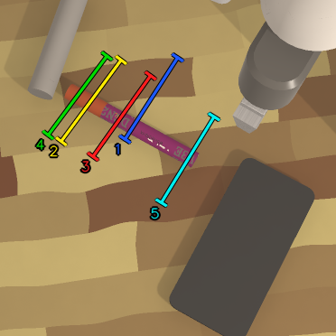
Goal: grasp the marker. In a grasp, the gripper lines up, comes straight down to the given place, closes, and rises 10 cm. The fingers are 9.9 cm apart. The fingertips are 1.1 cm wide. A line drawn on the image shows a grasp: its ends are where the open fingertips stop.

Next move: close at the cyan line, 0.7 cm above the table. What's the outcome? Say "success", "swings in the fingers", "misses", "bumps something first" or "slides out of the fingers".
success
